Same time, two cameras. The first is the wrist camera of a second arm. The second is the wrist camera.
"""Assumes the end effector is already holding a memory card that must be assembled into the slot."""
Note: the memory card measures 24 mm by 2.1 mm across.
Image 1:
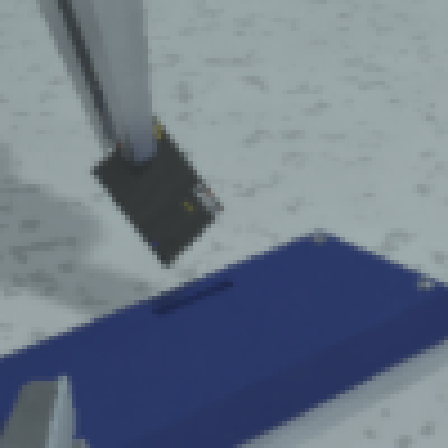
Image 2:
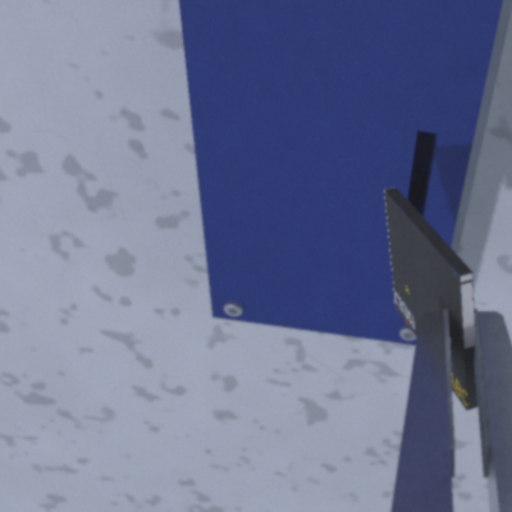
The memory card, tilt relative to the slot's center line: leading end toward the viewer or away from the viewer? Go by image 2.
away

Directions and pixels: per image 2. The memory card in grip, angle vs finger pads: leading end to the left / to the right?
left

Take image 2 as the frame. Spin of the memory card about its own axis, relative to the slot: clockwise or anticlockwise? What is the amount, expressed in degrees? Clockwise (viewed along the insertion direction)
anticlockwise, 8°
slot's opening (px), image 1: [194, 297]
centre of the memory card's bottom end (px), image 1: [196, 239]
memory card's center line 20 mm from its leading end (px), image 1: [150, 178]
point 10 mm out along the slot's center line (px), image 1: [192, 263]
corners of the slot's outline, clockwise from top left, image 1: [150, 311], [227, 280], [236, 284], [159, 316]
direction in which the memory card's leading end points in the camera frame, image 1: [0.56, 0.77, 0.29]
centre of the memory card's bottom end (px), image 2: [395, 248]
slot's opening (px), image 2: [419, 182]
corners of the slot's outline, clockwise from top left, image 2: [417, 130], [438, 133], [421, 228], [403, 226]
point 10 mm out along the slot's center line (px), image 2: [415, 219]
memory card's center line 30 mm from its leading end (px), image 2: [464, 337]
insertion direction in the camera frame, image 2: [0.09, -0.71, 0.70]
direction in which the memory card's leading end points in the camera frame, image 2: [-0.35, -0.39, 0.85]
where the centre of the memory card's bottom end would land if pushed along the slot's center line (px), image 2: [405, 178]
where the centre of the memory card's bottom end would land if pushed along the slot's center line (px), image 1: [199, 301]
